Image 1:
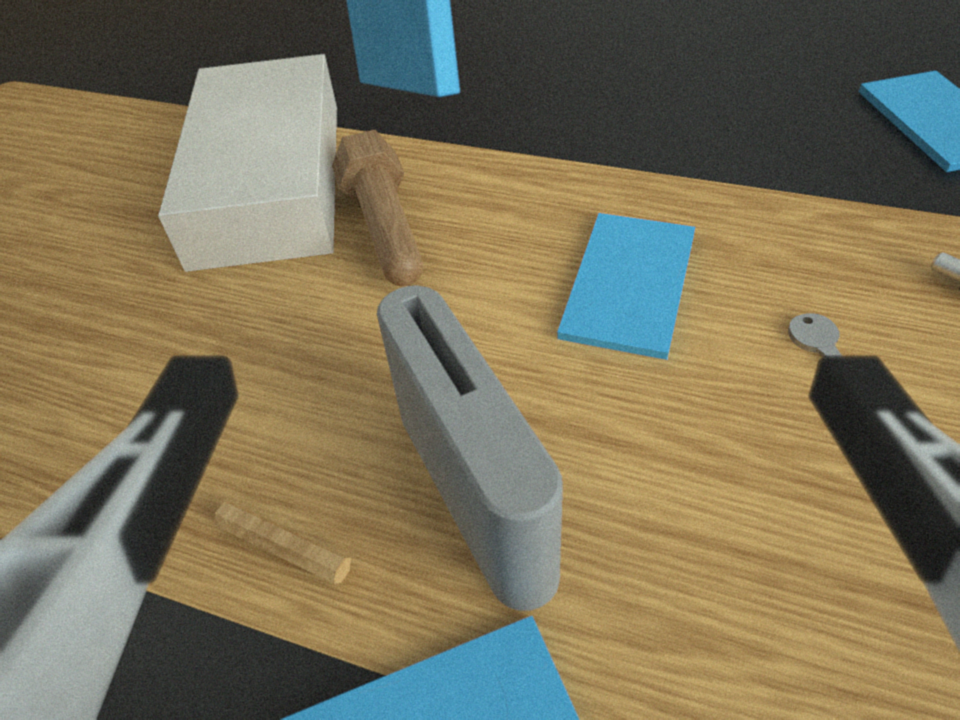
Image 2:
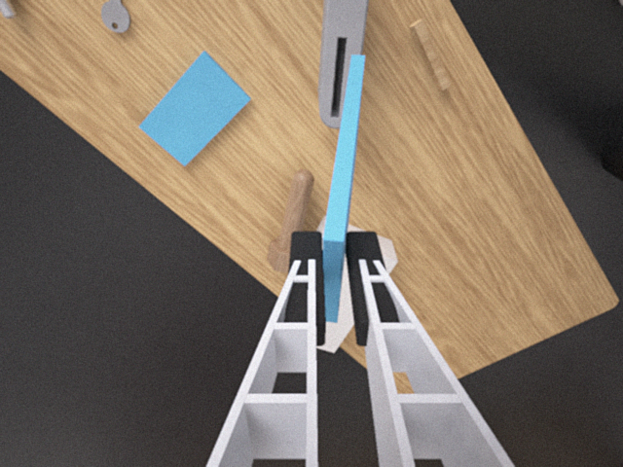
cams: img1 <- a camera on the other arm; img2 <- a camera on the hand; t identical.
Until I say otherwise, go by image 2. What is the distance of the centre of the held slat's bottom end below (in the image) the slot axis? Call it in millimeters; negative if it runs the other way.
-6.6
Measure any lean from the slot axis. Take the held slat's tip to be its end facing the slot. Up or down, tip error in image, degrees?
Up 20°
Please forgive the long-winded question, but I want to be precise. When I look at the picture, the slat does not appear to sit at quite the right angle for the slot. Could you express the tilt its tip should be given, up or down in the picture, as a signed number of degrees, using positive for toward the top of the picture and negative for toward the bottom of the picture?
-20°
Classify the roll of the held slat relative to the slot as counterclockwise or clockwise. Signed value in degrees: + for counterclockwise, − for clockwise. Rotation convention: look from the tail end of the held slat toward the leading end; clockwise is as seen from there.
+4
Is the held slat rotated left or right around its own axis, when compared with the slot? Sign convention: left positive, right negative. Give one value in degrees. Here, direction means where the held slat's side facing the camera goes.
+4
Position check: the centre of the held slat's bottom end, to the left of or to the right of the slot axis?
right
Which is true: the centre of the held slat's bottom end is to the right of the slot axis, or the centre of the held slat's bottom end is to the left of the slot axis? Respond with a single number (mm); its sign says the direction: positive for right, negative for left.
+0.7
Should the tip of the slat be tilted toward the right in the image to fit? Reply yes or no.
no
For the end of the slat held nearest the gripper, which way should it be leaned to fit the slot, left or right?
right
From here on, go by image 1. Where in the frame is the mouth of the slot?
(437, 342)
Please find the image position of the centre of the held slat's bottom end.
(404, 87)
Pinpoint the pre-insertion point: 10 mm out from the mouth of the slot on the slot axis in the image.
(433, 319)
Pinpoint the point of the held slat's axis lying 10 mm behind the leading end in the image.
(397, 37)
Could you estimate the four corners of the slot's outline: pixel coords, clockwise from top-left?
(402, 301), (416, 296), (476, 388), (460, 394)
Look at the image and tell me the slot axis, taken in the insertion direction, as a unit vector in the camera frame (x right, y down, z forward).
[0.06, 0.66, 0.75]
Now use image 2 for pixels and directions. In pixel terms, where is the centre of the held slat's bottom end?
(354, 110)
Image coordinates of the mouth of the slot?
(338, 79)
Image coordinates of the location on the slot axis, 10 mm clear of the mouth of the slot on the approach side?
(339, 83)
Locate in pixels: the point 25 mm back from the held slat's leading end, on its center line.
(348, 153)
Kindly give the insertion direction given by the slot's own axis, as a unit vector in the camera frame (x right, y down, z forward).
[0.00, -0.55, 0.83]
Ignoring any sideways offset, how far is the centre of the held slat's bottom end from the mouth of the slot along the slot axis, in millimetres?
87.2 mm
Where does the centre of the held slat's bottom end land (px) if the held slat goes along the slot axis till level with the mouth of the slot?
(340, 67)
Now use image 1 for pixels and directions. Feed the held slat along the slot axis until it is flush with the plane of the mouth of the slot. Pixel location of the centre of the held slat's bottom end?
(445, 356)
